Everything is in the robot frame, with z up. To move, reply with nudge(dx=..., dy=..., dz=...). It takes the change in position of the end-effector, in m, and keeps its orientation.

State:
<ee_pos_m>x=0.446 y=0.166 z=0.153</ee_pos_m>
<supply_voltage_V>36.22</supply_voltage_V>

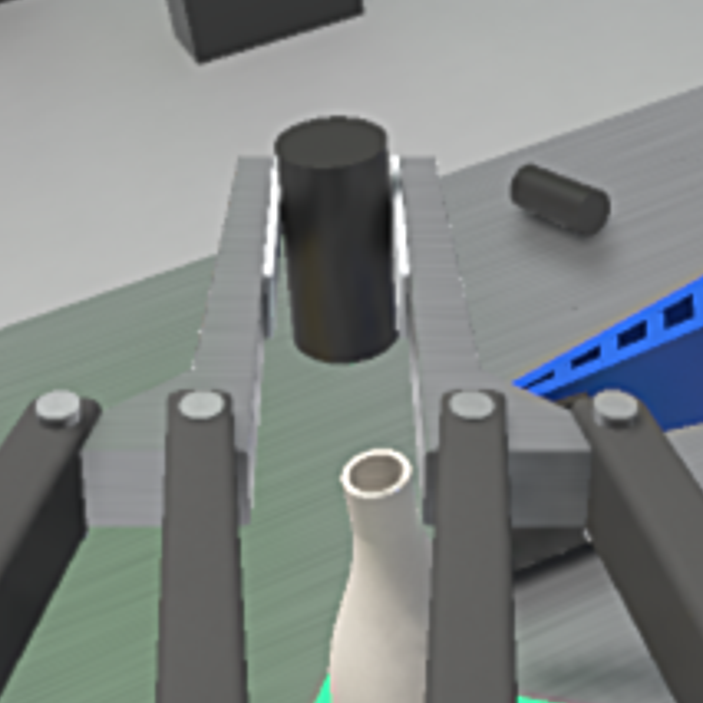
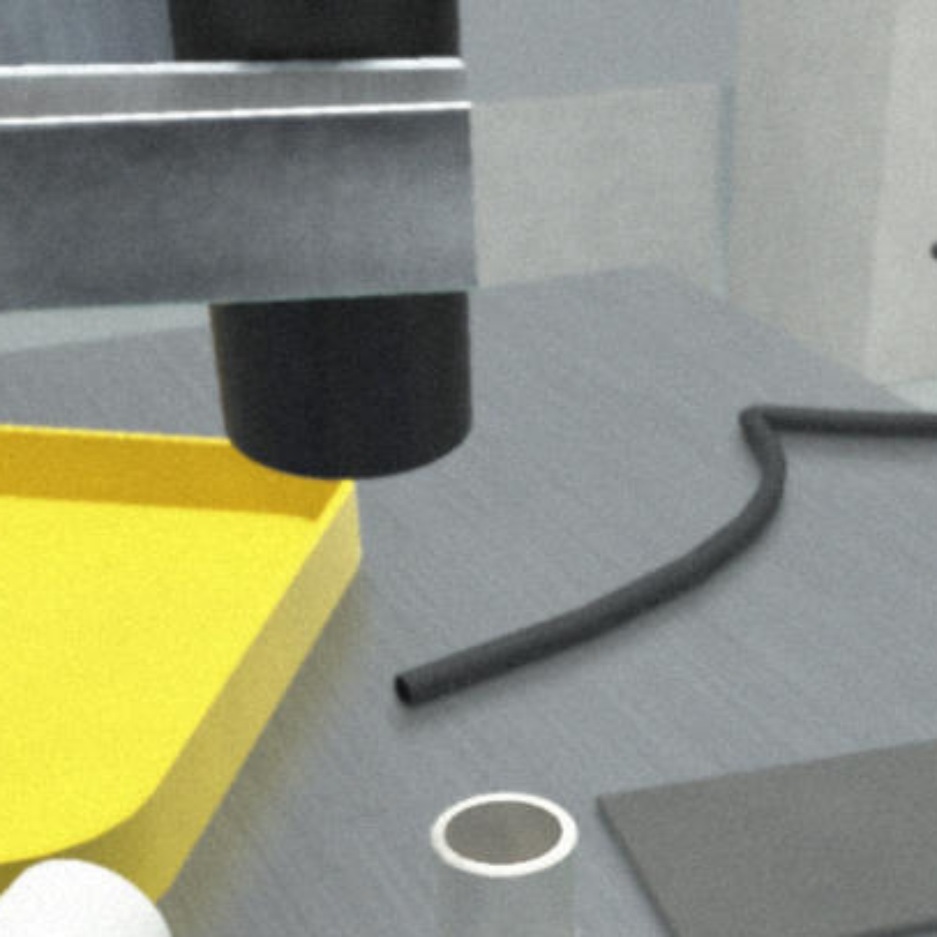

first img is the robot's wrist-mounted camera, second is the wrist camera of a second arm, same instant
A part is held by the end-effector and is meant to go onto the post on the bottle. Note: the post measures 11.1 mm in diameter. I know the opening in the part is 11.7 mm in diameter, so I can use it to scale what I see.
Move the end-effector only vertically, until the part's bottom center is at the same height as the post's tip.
nudge(dx=0.000, dy=0.000, dz=-0.033)
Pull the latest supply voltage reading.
36.22 V
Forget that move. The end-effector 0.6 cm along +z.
nudge(dx=0.000, dy=0.000, dz=0.006)
